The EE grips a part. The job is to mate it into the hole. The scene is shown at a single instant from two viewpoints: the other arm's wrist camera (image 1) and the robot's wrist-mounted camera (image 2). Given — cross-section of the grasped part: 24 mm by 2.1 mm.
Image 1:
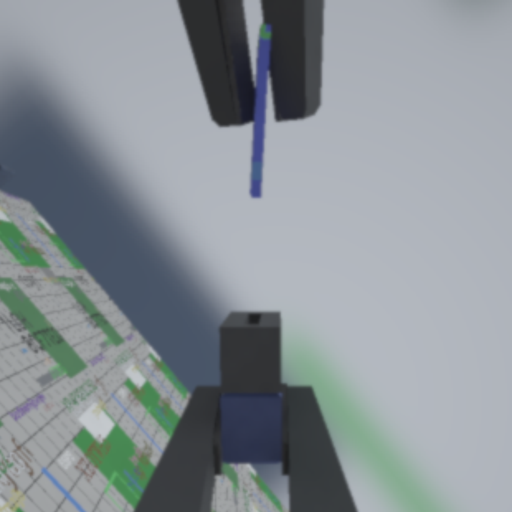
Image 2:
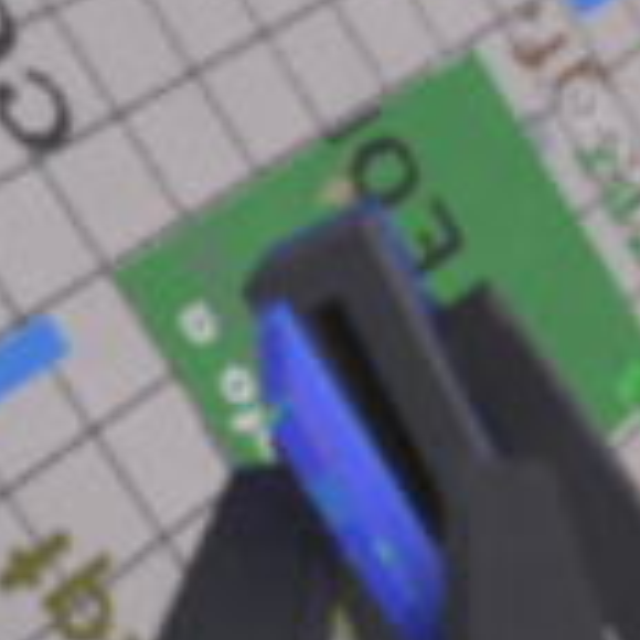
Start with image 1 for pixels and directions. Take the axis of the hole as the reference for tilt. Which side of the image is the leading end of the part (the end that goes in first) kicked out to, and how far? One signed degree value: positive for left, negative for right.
4°

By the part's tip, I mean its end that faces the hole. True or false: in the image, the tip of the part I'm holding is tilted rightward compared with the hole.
False

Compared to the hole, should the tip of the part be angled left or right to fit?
Right.

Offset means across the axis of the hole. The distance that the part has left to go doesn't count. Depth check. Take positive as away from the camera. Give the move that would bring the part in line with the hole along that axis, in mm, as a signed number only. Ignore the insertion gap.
-5.6

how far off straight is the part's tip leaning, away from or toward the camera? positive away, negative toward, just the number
+6°

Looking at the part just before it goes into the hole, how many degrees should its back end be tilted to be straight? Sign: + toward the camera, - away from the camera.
-6°
